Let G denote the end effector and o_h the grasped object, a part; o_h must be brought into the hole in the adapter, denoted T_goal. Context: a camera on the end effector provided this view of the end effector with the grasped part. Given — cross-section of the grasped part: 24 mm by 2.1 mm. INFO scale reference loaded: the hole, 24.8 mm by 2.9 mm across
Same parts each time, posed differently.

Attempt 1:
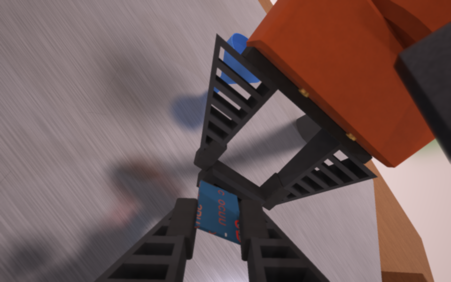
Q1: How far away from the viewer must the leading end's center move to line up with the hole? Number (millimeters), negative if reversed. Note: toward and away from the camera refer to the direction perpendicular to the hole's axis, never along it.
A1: +6

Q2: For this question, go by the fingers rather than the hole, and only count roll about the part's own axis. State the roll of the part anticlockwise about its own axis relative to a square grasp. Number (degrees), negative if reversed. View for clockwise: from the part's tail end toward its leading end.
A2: -29

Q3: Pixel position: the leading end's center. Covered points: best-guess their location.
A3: (218, 188)

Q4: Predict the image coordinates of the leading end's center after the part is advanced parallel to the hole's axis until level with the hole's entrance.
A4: (218, 187)

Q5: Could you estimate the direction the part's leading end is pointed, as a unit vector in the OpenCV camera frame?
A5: [-0.05, -0.40, 0.92]

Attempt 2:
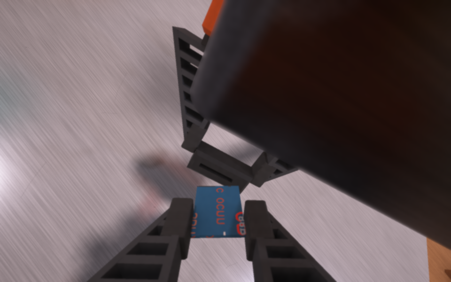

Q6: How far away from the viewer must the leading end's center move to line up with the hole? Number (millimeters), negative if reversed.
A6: +2

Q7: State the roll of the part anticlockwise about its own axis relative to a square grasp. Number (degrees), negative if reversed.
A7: 0

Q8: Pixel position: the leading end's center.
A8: (217, 187)

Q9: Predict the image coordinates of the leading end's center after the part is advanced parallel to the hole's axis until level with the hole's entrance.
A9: (220, 171)

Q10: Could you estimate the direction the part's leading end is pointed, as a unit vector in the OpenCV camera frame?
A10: [-0.04, -0.46, 0.89]

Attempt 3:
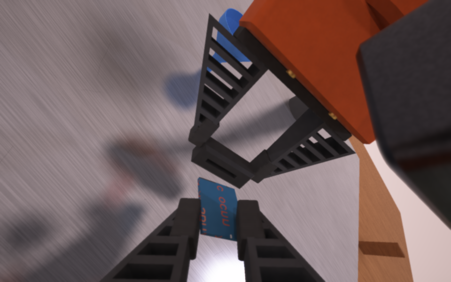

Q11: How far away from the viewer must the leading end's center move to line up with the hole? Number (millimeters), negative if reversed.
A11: +3

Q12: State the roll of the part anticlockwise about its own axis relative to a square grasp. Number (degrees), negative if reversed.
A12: -31

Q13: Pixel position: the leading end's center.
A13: (216, 184)

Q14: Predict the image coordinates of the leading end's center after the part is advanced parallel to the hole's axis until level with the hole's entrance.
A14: (215, 165)

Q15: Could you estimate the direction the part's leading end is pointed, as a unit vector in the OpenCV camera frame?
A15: [-0.16, -0.56, 0.81]

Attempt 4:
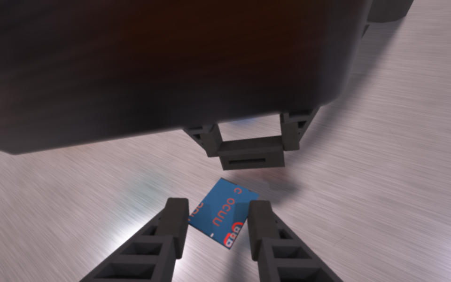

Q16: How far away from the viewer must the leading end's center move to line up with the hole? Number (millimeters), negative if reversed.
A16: -2

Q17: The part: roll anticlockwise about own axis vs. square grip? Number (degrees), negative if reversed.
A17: +3

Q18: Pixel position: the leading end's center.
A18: (239, 186)

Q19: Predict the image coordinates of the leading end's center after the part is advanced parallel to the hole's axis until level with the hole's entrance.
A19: (244, 162)

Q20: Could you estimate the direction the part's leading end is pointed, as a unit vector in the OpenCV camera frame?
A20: [0.51, -0.52, 0.69]
